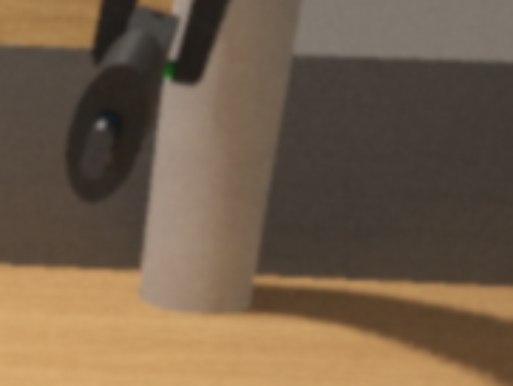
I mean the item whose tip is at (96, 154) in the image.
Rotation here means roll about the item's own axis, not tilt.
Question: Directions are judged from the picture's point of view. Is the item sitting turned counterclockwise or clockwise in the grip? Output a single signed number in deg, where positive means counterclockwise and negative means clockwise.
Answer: -6

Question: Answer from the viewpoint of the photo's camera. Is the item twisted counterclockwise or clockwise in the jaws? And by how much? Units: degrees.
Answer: Clockwise, 6 deg

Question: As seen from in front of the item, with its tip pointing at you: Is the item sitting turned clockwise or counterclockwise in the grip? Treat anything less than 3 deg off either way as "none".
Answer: Clockwise

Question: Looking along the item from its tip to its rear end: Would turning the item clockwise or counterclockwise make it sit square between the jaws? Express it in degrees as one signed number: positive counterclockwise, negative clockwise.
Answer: 6
